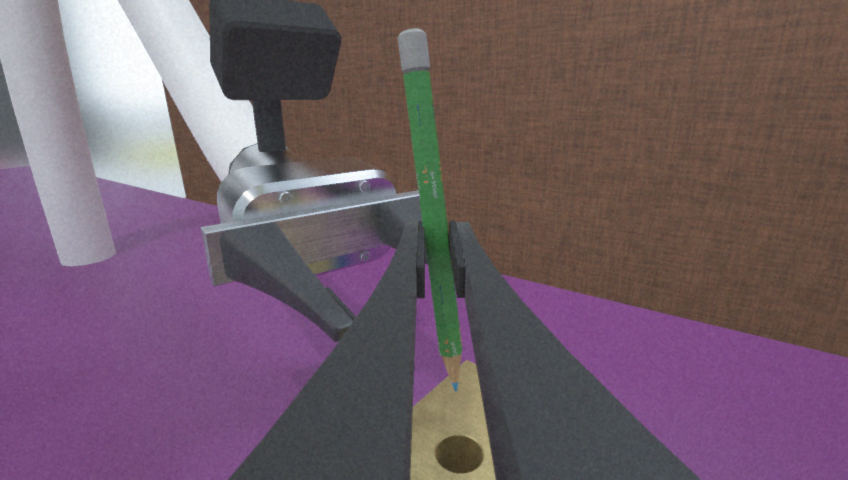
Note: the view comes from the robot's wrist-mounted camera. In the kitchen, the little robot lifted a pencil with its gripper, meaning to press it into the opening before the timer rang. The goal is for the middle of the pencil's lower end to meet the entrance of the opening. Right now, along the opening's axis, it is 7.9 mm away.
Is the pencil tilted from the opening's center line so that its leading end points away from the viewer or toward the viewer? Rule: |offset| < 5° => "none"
Toward
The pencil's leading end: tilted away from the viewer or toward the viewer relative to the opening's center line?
Toward
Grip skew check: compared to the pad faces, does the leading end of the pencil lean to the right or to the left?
Right
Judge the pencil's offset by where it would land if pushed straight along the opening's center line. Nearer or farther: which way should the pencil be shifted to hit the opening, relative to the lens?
Nearer
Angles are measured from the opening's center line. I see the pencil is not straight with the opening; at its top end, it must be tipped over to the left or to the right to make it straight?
It must be tipped to the right.
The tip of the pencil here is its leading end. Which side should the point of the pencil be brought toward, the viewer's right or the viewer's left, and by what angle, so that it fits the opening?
The viewer's left, 7.4°
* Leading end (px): (455, 390)
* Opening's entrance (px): (459, 452)
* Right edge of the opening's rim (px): (482, 453)
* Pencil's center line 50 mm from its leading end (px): (437, 240)
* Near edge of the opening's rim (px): (459, 472)
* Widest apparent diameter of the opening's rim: 47 px
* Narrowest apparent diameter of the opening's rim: 38 px
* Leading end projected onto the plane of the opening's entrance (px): (455, 410)
